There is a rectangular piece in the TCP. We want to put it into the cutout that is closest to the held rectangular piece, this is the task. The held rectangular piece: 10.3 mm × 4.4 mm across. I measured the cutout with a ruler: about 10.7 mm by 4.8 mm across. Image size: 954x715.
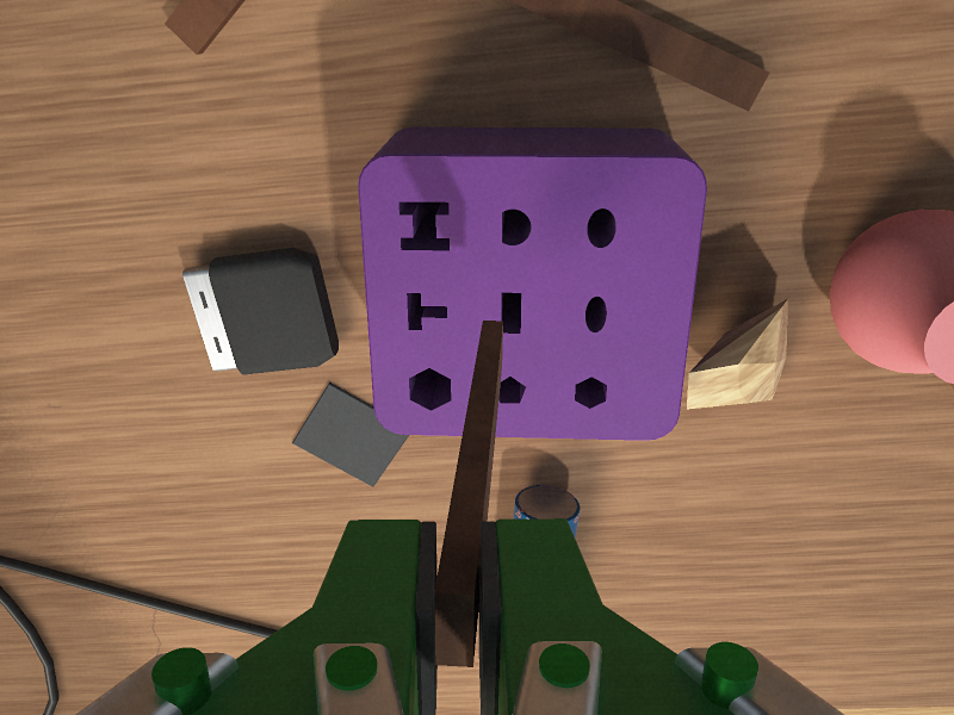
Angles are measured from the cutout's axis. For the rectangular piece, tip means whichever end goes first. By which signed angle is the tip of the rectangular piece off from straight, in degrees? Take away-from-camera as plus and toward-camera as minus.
+3°
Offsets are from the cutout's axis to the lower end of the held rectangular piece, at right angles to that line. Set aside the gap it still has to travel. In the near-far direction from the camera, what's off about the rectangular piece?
It's too near the camera.
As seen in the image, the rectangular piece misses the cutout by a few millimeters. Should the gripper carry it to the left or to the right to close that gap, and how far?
To the right, 3.8 mm
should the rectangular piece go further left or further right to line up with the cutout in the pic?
further right
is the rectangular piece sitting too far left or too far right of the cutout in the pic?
too far left
